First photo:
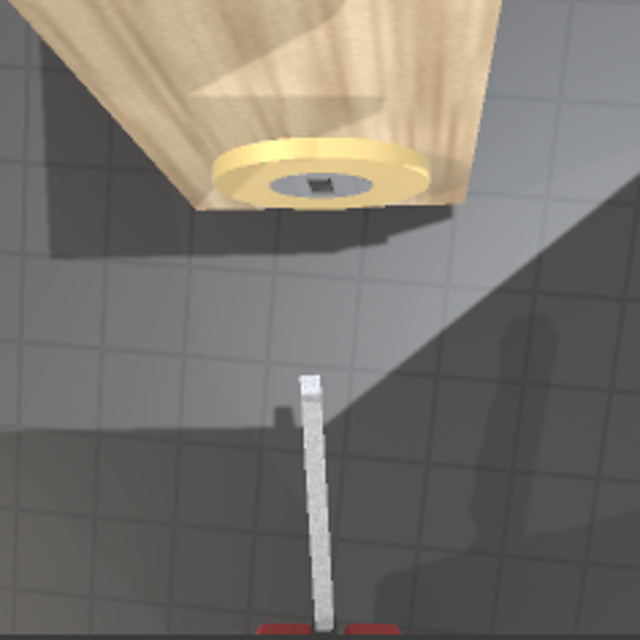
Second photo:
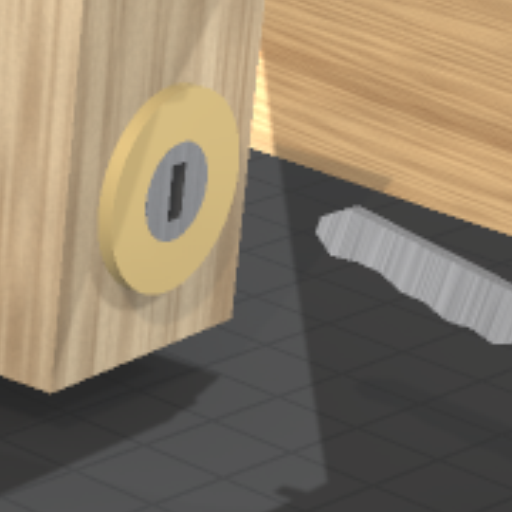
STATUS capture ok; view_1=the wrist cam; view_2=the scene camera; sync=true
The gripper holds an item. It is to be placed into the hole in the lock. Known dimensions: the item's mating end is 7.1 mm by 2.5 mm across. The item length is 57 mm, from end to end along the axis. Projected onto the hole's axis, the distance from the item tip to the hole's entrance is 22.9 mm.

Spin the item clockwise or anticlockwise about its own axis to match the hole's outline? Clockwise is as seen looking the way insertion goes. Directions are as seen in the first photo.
Anticlockwise

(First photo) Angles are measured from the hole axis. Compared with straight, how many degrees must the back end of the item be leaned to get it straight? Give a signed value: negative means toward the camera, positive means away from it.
-11°

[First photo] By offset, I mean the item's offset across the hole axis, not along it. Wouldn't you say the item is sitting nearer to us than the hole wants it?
Yes

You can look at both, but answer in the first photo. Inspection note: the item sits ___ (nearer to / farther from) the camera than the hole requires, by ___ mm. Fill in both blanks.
Nearer to, 2 mm

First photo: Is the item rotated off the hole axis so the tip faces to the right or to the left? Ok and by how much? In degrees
4° left

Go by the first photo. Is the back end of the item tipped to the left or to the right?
right

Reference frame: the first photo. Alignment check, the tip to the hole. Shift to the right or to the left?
Right

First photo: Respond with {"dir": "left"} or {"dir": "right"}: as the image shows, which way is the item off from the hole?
{"dir": "left"}
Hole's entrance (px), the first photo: [321, 185]
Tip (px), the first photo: [309, 374]
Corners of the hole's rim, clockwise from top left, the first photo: [306, 178], [330, 178], [335, 192], [312, 193]
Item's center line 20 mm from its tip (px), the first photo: [318, 526]
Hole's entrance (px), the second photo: [176, 191]
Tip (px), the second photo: [323, 223]
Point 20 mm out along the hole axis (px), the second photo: [307, 232]
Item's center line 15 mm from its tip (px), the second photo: [425, 275]
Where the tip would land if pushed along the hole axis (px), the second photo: [172, 176]
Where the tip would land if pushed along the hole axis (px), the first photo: [310, 181]

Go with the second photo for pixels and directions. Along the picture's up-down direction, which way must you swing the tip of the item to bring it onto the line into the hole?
Downward

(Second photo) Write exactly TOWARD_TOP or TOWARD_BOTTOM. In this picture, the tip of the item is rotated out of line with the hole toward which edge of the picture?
TOWARD_TOP

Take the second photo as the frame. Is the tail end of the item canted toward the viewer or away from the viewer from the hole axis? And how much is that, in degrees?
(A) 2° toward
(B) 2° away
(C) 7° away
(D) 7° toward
C

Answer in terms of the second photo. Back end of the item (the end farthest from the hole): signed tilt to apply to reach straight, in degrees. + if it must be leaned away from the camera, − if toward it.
-7°
